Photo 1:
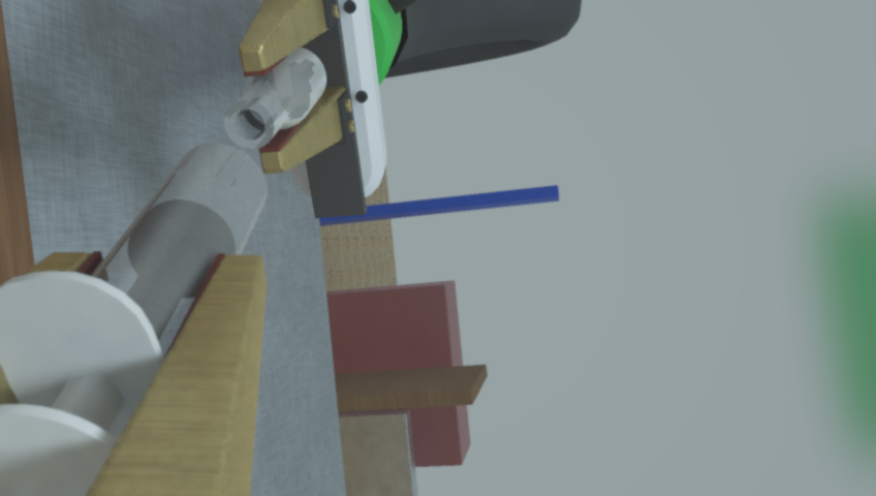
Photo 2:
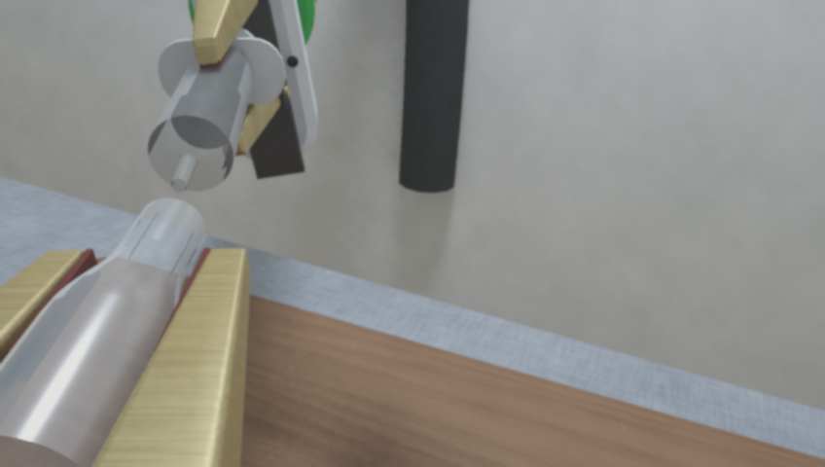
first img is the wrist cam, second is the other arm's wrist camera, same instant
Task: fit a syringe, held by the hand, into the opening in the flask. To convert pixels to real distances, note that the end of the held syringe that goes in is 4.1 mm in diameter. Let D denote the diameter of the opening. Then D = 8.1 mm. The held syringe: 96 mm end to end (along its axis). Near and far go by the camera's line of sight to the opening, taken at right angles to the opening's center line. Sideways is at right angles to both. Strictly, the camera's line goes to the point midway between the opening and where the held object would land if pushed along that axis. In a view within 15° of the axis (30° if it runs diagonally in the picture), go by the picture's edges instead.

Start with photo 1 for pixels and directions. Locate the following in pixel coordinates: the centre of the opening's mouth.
(249, 124)

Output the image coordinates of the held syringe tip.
(240, 154)

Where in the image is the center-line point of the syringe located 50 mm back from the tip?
(169, 271)

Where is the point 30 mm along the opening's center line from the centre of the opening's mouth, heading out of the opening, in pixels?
(213, 161)

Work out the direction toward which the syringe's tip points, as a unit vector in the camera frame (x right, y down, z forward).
[0.01, -0.53, 0.85]

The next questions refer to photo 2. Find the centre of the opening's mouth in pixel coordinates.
(173, 226)

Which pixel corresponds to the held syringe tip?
(179, 185)

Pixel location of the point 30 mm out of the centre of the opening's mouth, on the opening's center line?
(211, 161)

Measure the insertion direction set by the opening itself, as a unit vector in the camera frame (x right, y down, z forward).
[0.01, 0.52, -0.85]

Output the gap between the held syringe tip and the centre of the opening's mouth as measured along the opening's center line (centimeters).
1.52 cm

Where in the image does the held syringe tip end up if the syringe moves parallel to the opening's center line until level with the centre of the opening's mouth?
(156, 220)

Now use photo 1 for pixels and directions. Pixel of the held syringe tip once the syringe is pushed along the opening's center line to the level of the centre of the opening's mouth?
(256, 136)

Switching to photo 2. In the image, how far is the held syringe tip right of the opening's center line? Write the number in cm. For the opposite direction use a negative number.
-0.33

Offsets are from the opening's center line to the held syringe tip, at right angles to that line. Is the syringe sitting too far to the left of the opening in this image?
Yes

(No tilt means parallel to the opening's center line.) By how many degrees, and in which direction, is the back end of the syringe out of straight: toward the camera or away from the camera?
4°, away from the camera

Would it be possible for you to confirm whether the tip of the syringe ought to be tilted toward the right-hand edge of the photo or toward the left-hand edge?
It ought to be tilted toward the left-hand edge.

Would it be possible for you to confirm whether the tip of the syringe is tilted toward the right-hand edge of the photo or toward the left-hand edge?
It is tilted toward the right-hand edge.

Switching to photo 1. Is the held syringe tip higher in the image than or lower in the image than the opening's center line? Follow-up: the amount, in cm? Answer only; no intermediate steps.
Lower, 0.30 cm

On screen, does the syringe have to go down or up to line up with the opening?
Up

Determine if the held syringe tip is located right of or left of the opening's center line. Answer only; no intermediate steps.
Right

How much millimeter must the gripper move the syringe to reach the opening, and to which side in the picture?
1.5 mm to the left
